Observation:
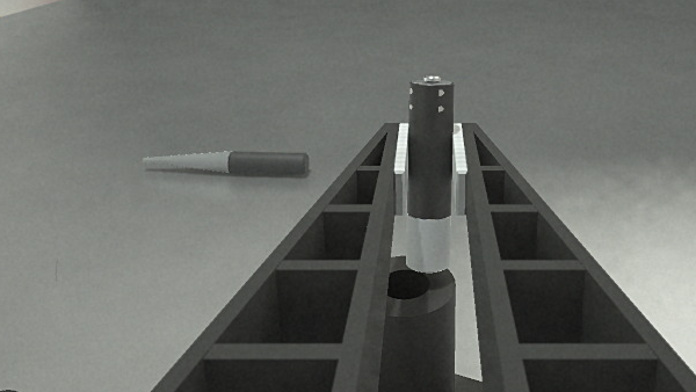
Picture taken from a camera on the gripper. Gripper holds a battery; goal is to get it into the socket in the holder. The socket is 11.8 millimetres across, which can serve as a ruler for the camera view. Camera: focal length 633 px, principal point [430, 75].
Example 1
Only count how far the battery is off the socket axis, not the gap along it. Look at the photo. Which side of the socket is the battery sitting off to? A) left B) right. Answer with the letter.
B
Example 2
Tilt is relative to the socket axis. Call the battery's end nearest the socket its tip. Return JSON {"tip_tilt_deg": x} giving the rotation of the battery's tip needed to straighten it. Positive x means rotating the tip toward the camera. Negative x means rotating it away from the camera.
{"tip_tilt_deg": -12}
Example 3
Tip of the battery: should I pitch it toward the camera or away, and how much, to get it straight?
Away, 12°
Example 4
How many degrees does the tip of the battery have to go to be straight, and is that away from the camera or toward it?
12°, away from the camera
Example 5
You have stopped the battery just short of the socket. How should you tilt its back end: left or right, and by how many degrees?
Left, 2°
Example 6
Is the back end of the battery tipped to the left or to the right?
right
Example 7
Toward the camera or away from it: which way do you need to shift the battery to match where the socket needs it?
Toward
